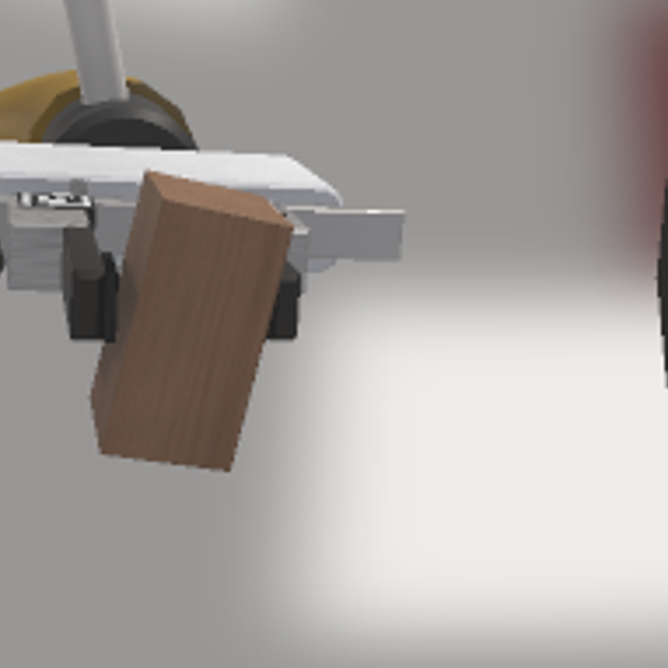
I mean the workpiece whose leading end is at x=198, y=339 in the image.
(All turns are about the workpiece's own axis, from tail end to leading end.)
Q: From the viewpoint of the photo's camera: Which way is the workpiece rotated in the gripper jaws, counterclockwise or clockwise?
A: Clockwise
